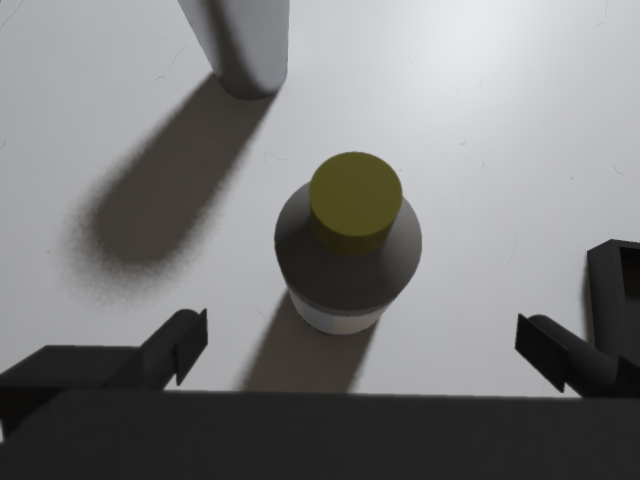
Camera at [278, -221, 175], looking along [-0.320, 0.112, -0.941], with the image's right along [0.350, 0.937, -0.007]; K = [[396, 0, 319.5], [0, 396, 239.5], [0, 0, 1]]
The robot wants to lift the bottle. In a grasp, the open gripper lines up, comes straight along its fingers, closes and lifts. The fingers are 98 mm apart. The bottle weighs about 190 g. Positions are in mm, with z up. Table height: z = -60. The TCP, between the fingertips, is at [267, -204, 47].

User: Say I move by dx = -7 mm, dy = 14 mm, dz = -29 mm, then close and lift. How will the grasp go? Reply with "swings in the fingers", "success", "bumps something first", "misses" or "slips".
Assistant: slips
